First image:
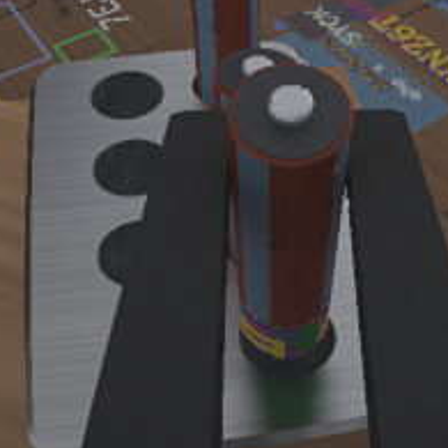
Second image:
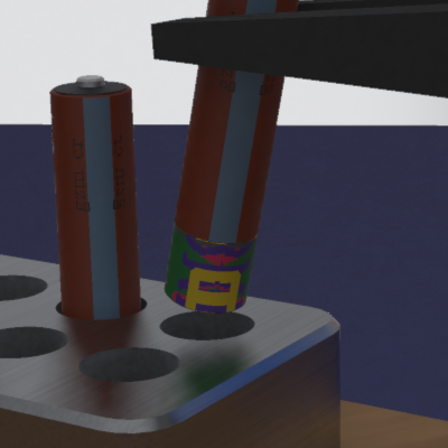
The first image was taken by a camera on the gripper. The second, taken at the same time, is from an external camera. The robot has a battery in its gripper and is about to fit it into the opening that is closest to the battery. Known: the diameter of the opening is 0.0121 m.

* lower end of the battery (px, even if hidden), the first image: (284, 319)
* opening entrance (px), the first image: (287, 336)
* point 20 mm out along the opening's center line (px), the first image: (285, 233)
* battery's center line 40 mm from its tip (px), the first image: (289, 137)
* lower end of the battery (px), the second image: (204, 296)
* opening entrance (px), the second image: (207, 324)
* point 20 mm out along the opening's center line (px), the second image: (202, 171)
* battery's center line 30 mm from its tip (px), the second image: (241, 71)
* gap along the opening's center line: 3.9 mm
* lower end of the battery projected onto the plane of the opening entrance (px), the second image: (205, 325)
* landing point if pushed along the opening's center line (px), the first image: (284, 337)

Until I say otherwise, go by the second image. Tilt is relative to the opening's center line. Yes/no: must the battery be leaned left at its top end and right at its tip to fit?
yes

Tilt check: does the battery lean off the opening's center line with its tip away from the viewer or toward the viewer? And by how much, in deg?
away, 8 deg

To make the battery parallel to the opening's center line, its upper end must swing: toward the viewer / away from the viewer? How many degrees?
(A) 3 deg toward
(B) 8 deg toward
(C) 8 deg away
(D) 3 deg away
C

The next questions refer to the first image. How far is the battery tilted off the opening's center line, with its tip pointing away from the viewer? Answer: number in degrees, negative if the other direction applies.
13

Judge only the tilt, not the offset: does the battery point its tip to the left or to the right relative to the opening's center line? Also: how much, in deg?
left, 1 deg
